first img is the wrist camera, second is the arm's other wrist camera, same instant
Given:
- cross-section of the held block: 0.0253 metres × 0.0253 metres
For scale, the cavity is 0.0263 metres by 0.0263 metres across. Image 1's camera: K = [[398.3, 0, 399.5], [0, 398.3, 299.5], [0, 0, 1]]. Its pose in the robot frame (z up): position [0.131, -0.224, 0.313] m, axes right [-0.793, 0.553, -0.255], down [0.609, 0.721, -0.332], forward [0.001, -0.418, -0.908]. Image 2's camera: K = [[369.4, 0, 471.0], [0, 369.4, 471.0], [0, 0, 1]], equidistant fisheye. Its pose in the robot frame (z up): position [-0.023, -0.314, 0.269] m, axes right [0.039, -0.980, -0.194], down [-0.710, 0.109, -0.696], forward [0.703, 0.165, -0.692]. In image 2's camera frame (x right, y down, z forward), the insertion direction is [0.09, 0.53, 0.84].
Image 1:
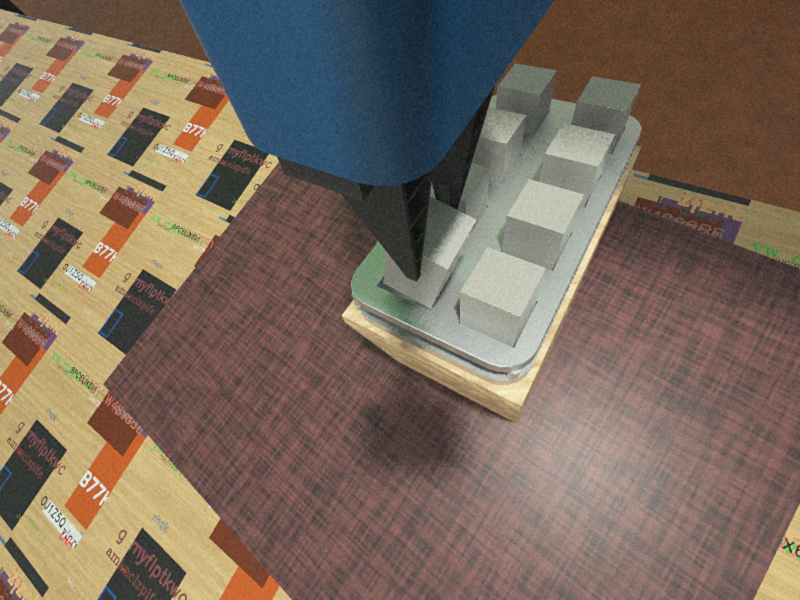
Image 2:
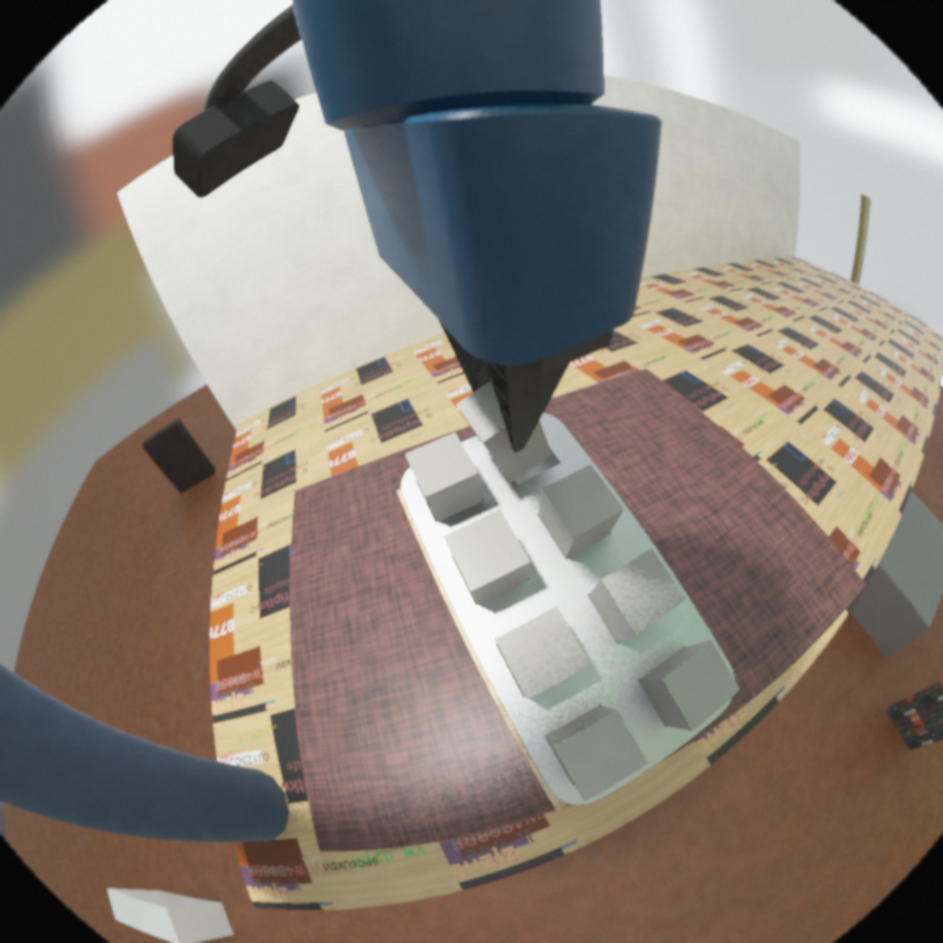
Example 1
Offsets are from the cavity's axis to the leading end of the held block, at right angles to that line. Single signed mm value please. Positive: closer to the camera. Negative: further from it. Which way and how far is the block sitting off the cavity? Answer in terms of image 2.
1.8
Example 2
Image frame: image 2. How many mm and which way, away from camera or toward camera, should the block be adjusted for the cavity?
1.8 mm away from the camera.
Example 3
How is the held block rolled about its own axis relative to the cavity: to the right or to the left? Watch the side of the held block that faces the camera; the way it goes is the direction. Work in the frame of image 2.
Right
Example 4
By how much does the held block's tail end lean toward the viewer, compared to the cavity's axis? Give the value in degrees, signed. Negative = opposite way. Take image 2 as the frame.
7
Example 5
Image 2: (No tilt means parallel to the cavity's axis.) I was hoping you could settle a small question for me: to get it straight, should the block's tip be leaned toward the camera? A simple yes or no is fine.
Yes
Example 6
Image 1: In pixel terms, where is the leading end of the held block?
(419, 275)
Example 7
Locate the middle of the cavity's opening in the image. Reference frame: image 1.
(412, 276)
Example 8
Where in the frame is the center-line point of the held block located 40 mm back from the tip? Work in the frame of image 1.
(432, 229)
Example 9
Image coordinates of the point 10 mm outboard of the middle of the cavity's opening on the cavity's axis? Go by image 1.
(410, 263)
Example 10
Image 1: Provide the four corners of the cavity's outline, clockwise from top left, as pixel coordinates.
(403, 248), (449, 266), (422, 306), (376, 286)
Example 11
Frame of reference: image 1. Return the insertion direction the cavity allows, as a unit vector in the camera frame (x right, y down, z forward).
[0.13, 0.53, 0.84]
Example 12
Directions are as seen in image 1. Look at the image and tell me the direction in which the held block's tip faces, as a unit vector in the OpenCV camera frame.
[-0.08, 0.38, 0.92]
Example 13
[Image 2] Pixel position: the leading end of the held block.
(517, 451)
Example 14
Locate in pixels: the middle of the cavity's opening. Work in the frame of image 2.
(527, 454)
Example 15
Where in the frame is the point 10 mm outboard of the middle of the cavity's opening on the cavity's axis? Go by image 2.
(527, 443)
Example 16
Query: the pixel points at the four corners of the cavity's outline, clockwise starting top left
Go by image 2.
(493, 446), (535, 428), (561, 463), (517, 484)
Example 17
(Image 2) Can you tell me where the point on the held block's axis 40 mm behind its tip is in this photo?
(494, 406)
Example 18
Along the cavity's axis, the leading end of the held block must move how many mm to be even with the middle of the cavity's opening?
5.3 mm
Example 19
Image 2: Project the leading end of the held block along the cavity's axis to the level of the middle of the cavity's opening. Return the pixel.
(517, 457)
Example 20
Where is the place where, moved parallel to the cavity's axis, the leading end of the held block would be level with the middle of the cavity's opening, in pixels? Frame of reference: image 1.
(420, 281)
